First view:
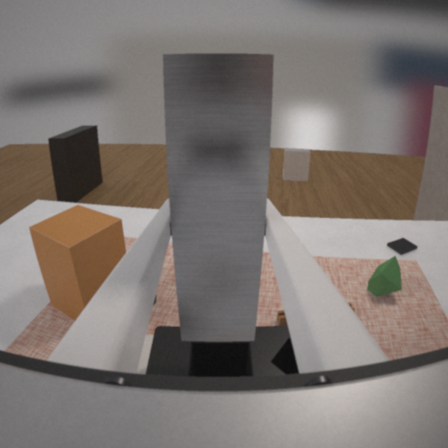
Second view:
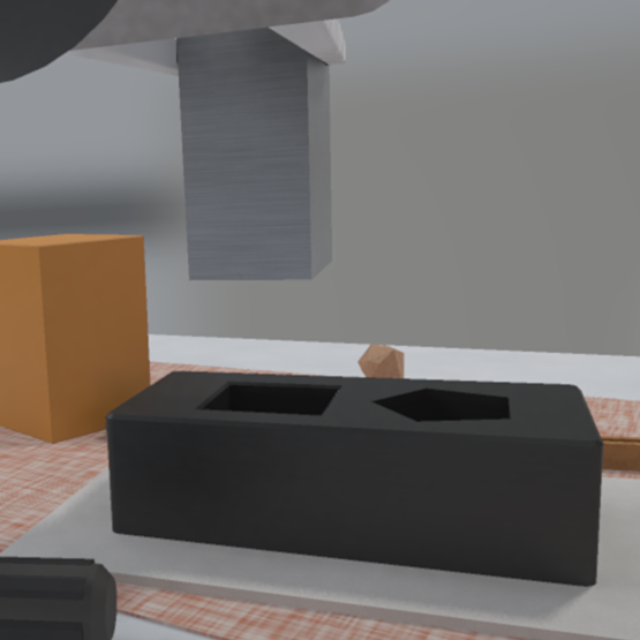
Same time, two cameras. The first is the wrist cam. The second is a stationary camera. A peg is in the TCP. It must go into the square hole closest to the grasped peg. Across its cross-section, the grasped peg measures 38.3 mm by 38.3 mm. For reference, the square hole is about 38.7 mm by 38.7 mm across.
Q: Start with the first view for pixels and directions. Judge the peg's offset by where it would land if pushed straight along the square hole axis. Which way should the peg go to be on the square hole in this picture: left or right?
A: right

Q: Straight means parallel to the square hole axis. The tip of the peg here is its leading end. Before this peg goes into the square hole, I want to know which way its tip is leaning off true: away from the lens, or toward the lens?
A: Away from the lens
